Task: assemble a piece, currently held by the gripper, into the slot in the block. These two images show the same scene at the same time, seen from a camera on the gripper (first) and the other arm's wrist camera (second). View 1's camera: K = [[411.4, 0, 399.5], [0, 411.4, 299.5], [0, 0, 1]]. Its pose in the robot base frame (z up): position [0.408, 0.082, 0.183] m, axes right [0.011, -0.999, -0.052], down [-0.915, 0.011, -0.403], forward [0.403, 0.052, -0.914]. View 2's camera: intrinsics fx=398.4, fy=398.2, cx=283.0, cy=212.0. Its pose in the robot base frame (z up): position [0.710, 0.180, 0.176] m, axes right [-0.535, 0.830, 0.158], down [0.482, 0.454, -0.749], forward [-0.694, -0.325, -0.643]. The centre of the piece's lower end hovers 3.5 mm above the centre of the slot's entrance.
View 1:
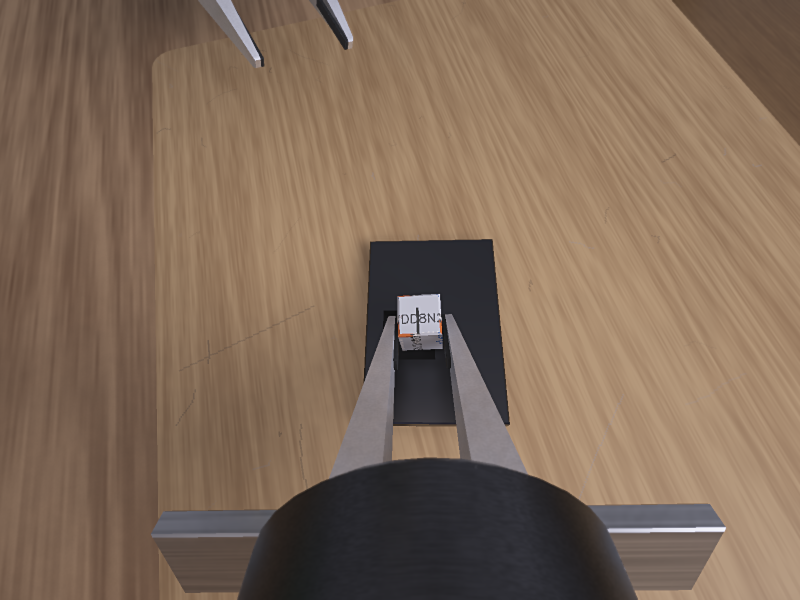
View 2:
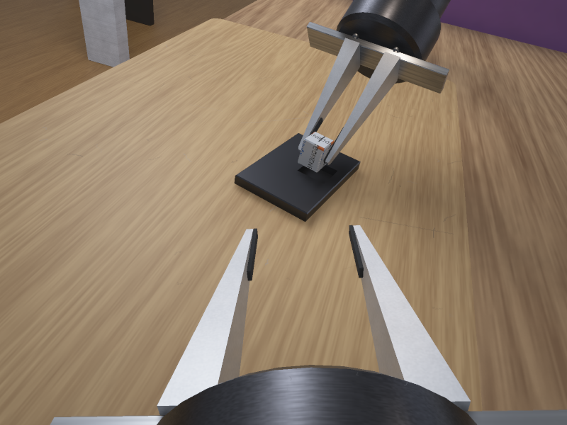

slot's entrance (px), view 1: (408, 334)
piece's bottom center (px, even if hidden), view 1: (421, 331)
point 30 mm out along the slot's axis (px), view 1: (406, 308)
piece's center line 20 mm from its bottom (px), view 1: (419, 315)
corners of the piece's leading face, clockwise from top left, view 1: (403, 315), (438, 313), (440, 347), (404, 349)
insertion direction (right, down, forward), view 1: [0.05, 0.40, 0.91]
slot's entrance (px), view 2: (317, 170)
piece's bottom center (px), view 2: (312, 163)
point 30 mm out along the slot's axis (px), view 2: (326, 136)
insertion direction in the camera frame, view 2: [-0.16, 0.75, 0.64]
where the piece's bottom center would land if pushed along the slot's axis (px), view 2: (311, 167)
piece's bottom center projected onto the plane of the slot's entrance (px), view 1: (421, 333)
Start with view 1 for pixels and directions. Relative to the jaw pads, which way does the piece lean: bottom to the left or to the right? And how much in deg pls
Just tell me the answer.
right, 3°
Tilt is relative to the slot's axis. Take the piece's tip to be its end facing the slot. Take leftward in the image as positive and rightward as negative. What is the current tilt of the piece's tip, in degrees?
-3°
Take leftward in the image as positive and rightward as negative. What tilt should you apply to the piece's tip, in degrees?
3°
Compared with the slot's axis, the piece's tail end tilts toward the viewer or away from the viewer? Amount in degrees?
toward, 1°
